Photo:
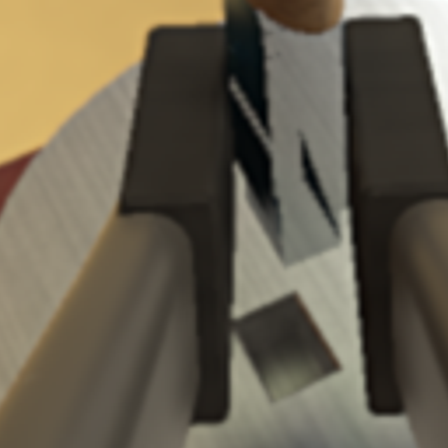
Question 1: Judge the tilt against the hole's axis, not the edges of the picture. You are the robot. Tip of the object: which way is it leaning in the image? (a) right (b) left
b
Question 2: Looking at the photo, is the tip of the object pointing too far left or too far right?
It's pointing too far left.
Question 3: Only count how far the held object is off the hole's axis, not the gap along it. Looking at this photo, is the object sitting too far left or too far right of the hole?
It's sitting too far right.
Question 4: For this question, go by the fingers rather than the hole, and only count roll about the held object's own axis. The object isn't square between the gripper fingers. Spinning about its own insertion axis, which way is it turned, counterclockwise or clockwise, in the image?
counterclockwise
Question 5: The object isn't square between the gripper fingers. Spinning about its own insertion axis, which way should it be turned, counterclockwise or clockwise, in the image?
clockwise
